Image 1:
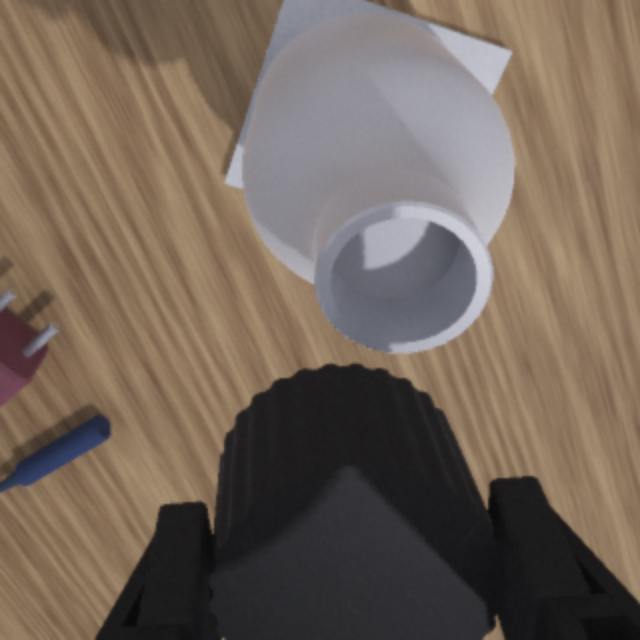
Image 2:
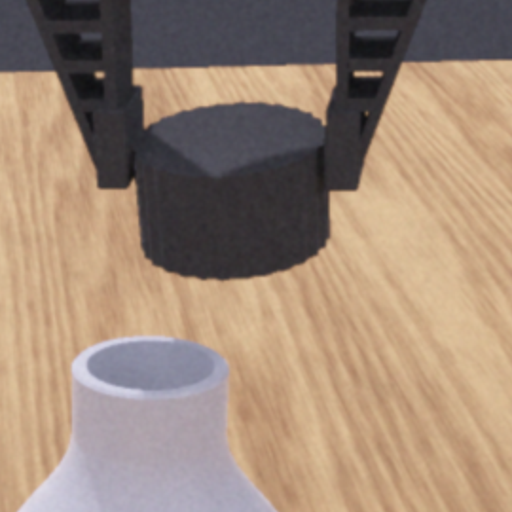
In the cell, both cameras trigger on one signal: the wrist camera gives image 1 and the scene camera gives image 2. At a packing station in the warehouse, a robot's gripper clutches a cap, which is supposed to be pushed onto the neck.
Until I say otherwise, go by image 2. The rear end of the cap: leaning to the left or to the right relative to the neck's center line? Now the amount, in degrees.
5° left
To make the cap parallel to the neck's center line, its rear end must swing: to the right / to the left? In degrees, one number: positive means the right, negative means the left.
+5
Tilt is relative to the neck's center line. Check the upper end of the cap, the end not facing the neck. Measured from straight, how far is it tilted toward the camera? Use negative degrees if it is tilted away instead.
6°
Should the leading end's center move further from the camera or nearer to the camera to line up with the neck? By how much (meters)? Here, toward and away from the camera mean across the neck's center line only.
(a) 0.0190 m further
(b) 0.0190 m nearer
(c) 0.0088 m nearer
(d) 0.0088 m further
b
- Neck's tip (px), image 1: (403, 282)
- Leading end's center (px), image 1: (339, 468)
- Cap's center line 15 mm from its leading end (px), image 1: (351, 548)
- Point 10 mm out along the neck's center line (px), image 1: (411, 317)
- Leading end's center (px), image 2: (235, 238)
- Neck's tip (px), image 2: (150, 364)
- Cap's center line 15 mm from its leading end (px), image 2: (231, 169)
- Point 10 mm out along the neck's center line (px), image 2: (151, 317)
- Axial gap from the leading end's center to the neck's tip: 0.0200 m
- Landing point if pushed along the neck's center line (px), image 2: (231, 330)
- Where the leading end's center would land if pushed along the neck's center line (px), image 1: (333, 381)
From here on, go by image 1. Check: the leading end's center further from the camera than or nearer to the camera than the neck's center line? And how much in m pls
0.0201 m further
